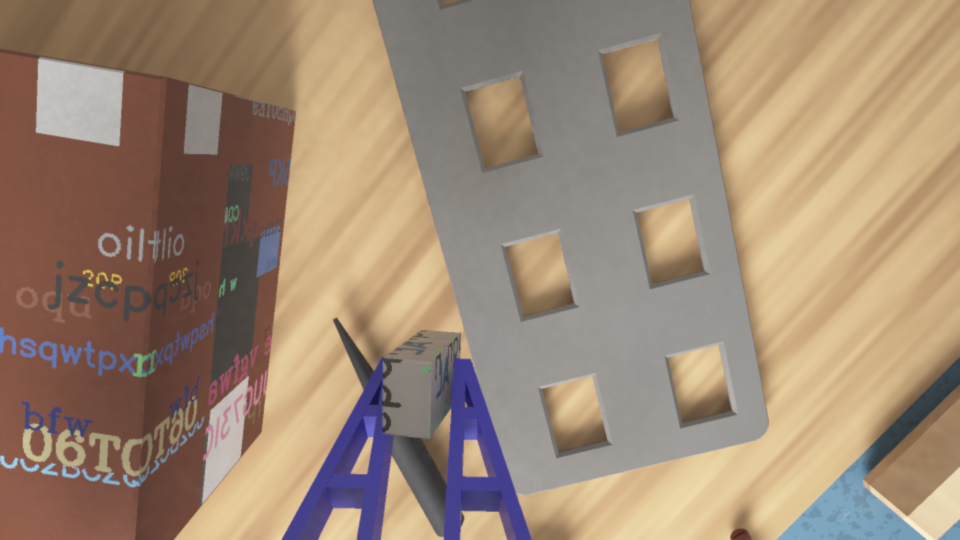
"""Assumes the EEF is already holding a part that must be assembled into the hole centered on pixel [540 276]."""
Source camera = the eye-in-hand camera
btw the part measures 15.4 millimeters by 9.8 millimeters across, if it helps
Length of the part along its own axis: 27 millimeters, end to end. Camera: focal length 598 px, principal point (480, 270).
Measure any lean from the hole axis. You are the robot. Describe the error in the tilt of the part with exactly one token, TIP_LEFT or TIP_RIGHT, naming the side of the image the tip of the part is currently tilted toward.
TIP_RIGHT
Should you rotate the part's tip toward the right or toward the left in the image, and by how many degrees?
Toward the left, 10°
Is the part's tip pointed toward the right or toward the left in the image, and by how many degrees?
Toward the right, 10°
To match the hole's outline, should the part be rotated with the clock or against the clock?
against
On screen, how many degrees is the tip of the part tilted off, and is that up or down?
4°, down
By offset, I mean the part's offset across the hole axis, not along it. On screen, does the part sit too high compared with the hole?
No
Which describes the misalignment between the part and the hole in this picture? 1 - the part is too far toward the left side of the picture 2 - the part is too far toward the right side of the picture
1
